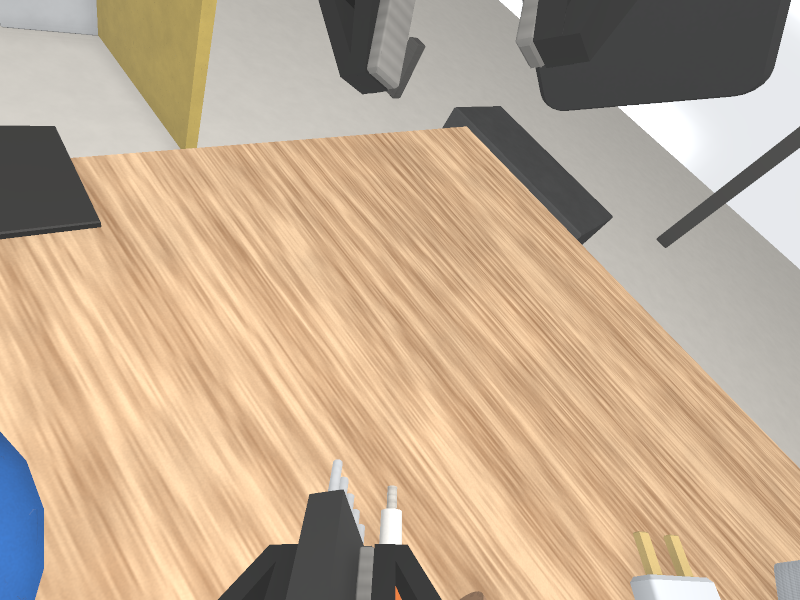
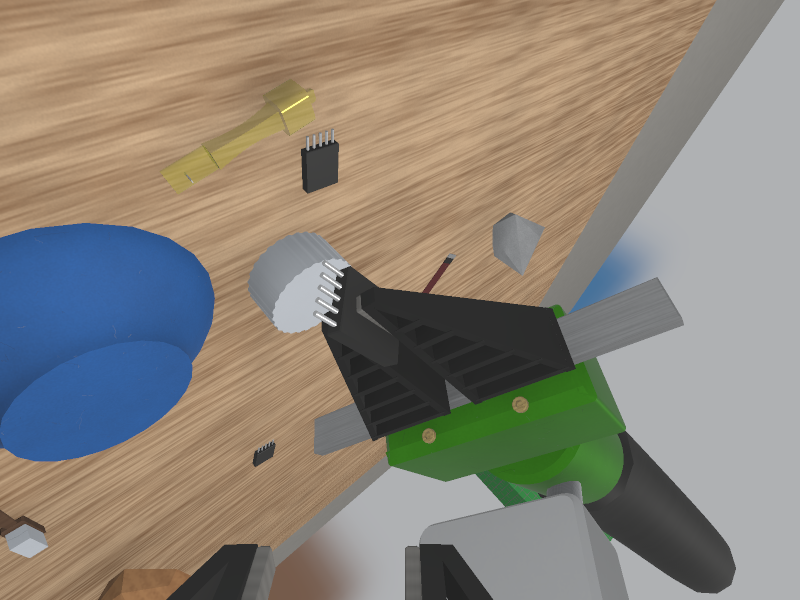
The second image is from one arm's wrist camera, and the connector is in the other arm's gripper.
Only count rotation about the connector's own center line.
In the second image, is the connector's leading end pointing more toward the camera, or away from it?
toward

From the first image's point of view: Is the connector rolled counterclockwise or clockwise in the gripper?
counterclockwise
